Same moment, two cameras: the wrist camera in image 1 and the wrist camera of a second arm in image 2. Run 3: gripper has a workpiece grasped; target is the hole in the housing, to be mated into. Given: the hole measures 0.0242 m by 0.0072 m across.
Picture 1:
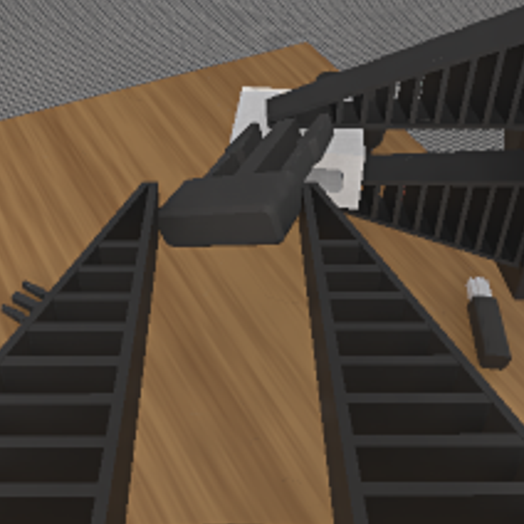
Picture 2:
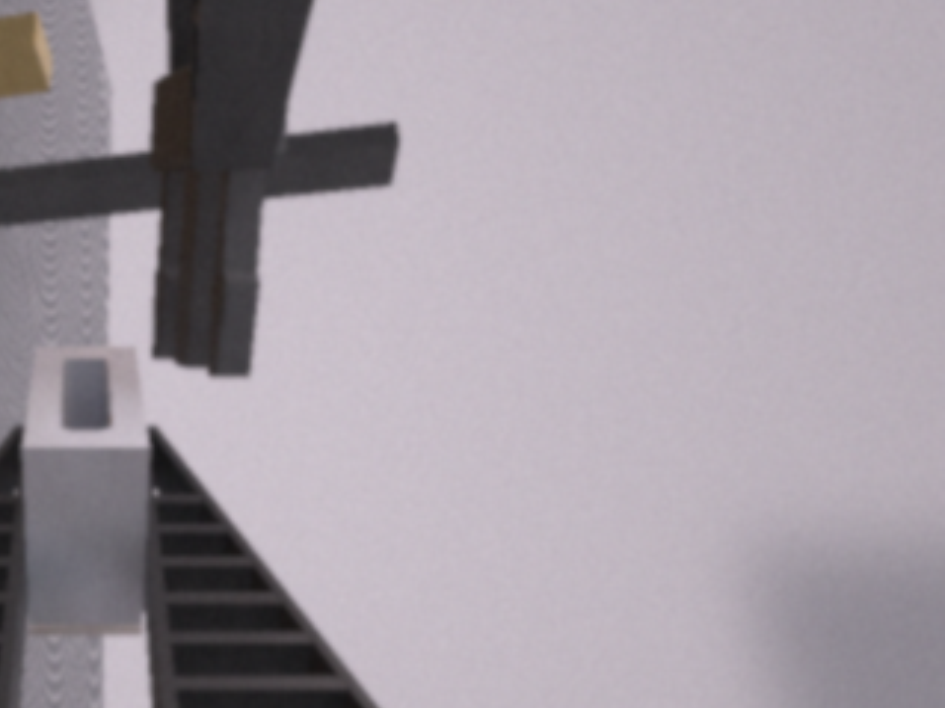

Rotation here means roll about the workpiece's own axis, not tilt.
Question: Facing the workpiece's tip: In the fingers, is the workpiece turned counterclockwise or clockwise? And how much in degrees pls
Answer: clockwise, 19.5°
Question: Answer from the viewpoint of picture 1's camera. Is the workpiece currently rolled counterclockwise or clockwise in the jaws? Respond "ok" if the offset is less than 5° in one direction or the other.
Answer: counterclockwise
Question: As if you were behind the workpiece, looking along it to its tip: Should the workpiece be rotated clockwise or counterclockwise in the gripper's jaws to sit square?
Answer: clockwise
